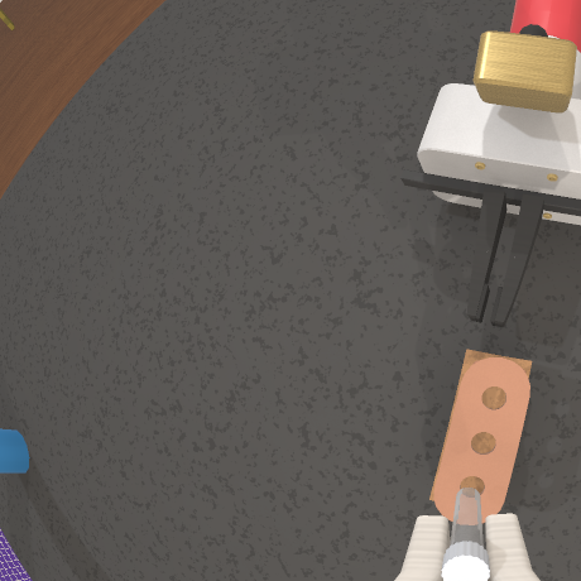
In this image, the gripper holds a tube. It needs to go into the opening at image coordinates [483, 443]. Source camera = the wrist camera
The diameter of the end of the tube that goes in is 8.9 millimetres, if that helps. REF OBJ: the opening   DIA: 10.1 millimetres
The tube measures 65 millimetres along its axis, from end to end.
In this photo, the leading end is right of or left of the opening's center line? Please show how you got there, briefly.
Leading end at [468, 496], opening at [483, 443]
Gap along the axis ≈ 15.7 mm
Pushed straight in, it lands at [468, 486]
Its miss has a component of 14.5 px left
Scale that way ≈ 2.49 px/mm
Offset = 14.5 / 2.49 = 5.8 mm
Answer: left

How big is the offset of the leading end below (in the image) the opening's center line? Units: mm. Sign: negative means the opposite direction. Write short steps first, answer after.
Leading end at [468, 496], opening at [483, 443]
Gap along the axis ≈ 15.7 mm
Pushed straight in, it lands at [468, 486]
Its miss has a component of 42.4 px down in the image
Scale that way ≈ 2.21 px/mm
Offset = 42.4 / 2.21 = 19.2 mm
Answer: 19.2

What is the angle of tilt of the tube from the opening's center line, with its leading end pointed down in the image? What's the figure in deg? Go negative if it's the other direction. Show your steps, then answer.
Leading end at [468, 496]
50 mm back along its center line: [466, 549]
If it were straight, that would be at [464, 548]
The difference has a component of 1.0 px down in the image
At about 3.01 px/mm, that's 1.0 / 3.01 = 0.3 mm
Its tail end leans asin(0.3 / 50) = 0° that way
Answer: 0

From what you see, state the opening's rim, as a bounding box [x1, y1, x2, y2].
[471, 432, 495, 454]

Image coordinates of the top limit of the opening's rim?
[483, 432]

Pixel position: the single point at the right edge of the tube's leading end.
[479, 496]
